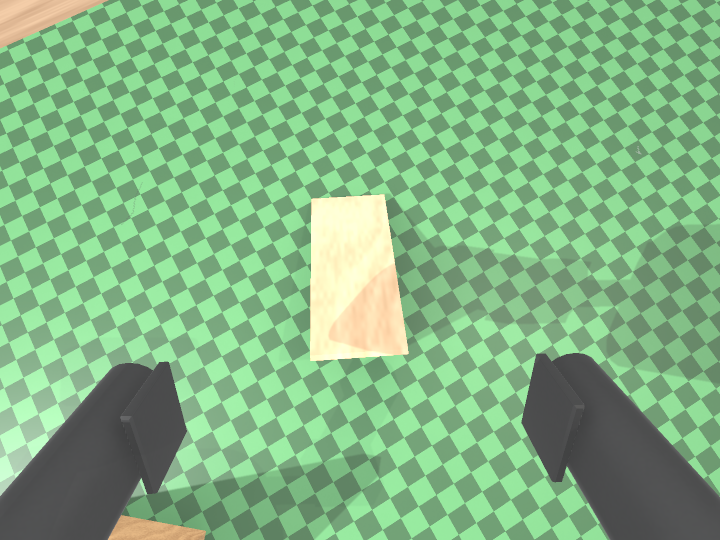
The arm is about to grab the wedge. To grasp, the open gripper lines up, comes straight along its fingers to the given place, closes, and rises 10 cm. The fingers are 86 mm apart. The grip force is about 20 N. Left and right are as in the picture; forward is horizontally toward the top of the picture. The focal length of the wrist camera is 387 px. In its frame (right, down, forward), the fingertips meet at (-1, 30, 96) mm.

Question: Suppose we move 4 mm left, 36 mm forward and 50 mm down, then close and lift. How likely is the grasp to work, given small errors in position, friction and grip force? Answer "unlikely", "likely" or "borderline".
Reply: borderline

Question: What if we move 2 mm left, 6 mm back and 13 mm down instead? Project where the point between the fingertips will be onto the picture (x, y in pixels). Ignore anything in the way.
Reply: (347, 408)
